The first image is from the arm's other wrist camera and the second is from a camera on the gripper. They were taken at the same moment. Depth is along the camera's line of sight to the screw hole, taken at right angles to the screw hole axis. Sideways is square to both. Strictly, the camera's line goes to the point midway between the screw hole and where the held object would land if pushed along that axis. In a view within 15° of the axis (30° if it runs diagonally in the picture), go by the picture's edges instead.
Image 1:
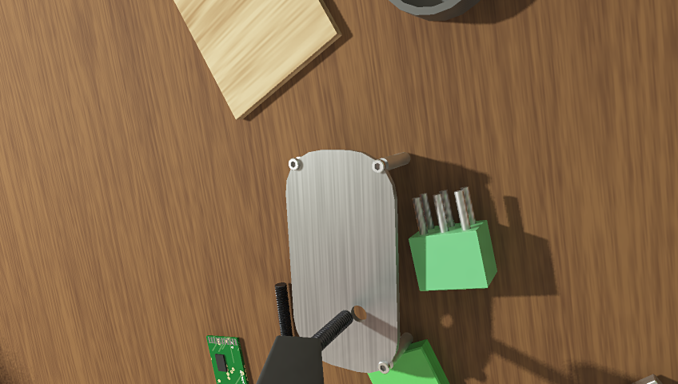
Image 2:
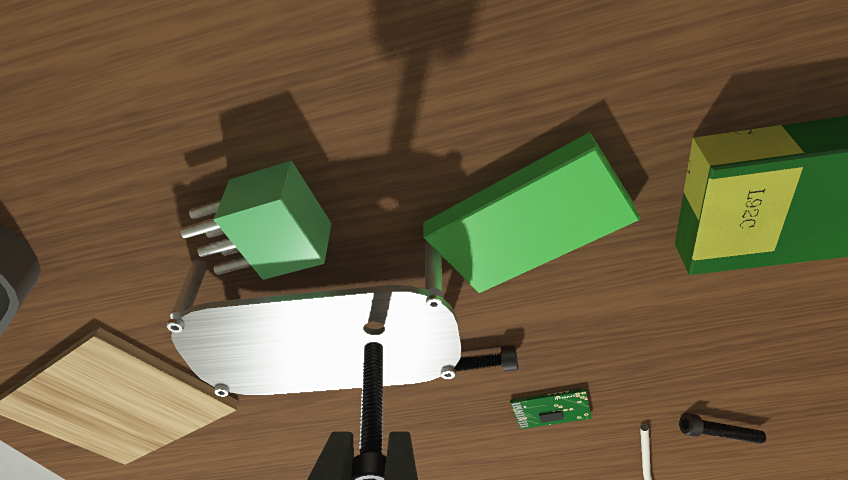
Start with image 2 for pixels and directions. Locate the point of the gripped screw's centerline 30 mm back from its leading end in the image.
[371, 443]

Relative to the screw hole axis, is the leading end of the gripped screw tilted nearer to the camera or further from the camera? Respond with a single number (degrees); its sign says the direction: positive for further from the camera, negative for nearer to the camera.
-0.6

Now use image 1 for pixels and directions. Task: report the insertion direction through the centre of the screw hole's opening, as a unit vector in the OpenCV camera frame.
[0.49, -0.18, 0.85]

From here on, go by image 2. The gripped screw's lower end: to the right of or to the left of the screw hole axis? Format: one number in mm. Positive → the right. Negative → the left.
0

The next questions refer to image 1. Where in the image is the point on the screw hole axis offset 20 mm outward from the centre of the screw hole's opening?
[332, 337]

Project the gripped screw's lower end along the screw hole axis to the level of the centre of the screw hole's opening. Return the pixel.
[352, 311]

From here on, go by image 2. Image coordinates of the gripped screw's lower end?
[373, 346]

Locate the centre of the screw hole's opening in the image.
[374, 328]

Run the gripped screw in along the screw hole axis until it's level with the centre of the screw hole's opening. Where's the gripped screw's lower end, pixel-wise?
[374, 334]

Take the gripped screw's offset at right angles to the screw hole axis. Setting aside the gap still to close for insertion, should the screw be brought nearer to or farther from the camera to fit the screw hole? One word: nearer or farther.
nearer

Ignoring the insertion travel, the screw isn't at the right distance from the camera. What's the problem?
It's too far from the camera.

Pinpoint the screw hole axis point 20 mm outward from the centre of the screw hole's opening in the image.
[369, 387]

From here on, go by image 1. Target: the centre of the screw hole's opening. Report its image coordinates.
[358, 314]

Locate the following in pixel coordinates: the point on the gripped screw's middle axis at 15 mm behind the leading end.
[326, 335]

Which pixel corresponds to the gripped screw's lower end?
[346, 316]
